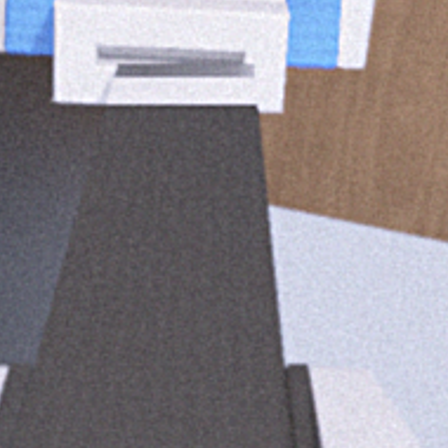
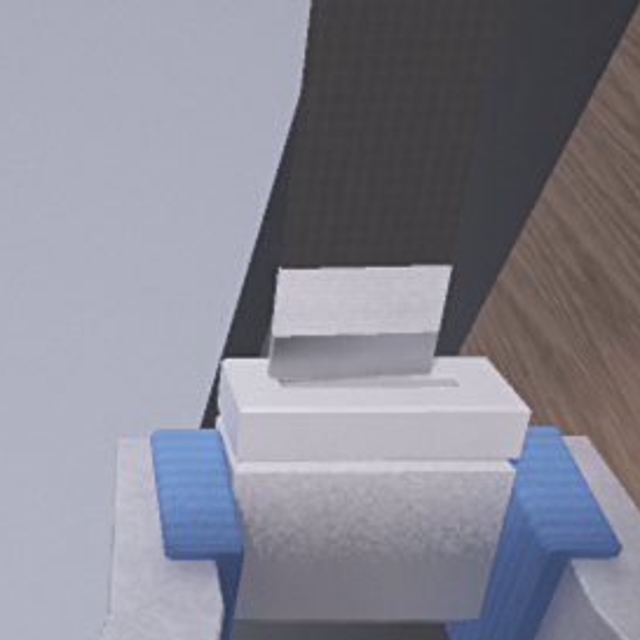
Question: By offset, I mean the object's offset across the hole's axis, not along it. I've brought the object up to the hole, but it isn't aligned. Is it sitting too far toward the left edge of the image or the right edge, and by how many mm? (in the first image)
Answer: The right edge, 1.9 mm
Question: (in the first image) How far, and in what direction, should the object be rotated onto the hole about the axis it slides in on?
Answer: 3 degrees clockwise
